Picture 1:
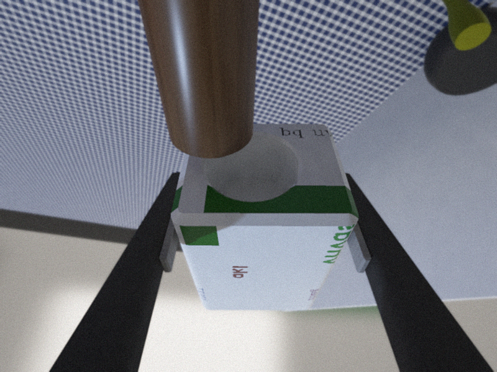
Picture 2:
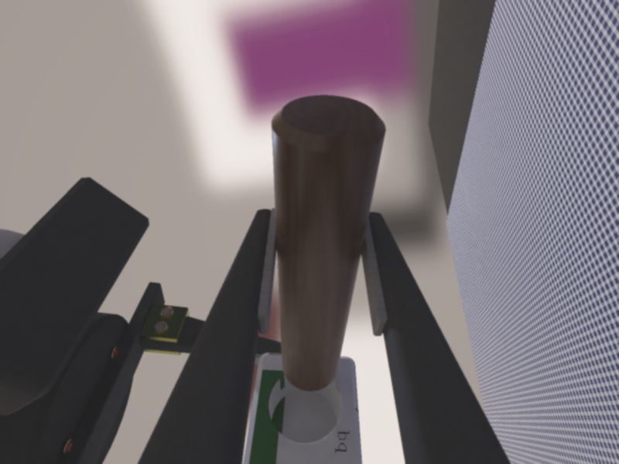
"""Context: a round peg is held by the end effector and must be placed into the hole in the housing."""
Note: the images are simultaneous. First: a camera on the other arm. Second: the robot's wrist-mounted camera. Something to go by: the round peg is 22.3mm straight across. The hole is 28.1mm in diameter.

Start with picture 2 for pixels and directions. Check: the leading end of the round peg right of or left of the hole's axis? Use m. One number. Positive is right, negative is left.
+0.001
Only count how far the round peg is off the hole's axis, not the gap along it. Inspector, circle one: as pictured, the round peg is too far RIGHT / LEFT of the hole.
Right
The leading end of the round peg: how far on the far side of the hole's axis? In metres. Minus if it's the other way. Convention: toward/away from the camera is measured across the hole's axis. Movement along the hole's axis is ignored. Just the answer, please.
+0.011
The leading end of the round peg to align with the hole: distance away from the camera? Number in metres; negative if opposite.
-0.011
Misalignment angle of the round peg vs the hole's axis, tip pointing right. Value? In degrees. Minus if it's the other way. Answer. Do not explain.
-0.5
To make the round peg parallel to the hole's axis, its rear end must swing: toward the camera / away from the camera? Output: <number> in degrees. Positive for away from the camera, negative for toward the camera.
+1.2
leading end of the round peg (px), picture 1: (212, 135)
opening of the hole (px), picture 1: (251, 162)
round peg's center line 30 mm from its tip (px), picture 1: (201, 10)
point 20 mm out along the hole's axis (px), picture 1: (252, 101)
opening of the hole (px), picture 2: (304, 401)
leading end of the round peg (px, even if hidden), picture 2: (310, 364)
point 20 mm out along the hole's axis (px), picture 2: (305, 378)
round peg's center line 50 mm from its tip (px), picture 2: (316, 286)
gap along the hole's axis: 0.009 m
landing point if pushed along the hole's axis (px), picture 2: (309, 374)
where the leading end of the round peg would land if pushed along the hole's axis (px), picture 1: (214, 158)
